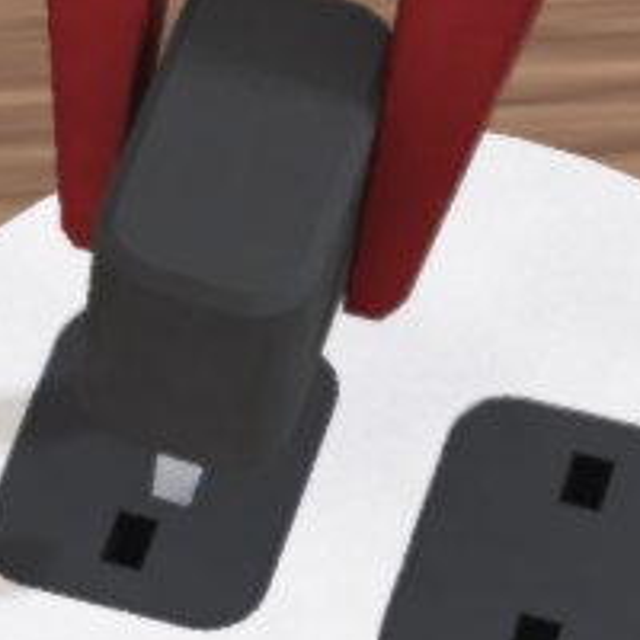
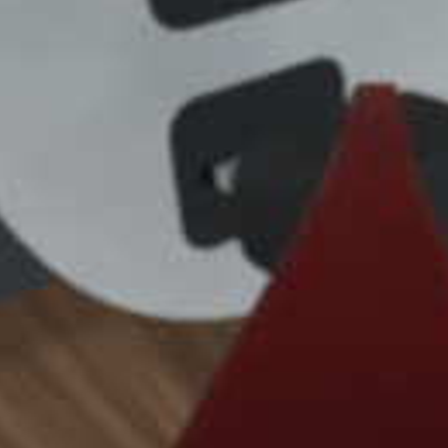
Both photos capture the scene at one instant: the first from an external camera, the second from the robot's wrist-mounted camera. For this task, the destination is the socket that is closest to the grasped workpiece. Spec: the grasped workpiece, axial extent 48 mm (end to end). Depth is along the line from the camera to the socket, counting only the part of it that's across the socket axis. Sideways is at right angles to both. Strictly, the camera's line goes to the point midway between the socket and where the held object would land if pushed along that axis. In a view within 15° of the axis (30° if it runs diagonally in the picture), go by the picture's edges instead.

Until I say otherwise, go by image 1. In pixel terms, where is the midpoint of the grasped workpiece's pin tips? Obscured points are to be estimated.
[209, 400]
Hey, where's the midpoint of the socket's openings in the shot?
[160, 461]
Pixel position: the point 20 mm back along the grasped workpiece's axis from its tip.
[225, 292]
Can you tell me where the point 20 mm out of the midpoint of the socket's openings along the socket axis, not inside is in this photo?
[156, 351]
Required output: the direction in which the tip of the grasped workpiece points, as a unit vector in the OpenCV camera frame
[-0.02, 0.63, 0.78]
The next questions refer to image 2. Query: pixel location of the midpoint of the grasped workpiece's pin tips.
[281, 151]
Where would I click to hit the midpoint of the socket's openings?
[266, 153]
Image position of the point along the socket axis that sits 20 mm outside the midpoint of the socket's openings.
[326, 190]
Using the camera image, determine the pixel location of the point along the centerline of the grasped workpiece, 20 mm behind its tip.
[344, 179]
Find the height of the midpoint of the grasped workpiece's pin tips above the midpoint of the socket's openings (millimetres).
10
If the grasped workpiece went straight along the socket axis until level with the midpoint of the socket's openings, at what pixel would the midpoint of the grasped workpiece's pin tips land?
[252, 134]
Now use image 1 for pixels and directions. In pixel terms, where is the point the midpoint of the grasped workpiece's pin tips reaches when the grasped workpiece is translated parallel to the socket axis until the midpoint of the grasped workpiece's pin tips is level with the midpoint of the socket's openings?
[210, 453]
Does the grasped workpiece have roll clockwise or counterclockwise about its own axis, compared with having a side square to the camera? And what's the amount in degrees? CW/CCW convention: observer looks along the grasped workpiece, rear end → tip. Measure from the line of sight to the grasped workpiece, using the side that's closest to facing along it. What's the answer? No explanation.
10 deg clockwise
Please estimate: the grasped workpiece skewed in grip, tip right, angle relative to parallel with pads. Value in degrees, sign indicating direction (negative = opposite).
-6
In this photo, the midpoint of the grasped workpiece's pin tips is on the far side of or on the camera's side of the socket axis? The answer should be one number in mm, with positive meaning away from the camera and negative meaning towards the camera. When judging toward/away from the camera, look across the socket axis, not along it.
1
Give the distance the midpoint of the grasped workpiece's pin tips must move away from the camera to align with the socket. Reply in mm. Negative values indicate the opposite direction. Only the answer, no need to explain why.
-1
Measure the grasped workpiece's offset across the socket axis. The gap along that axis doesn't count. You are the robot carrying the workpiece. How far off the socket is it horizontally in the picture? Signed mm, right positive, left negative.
+5 mm
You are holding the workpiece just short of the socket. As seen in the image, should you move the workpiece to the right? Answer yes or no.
No
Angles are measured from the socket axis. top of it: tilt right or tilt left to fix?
left
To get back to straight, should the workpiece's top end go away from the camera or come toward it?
Away
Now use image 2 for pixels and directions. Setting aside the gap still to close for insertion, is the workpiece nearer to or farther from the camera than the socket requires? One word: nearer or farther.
nearer
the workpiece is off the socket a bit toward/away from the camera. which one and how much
toward, 5 mm
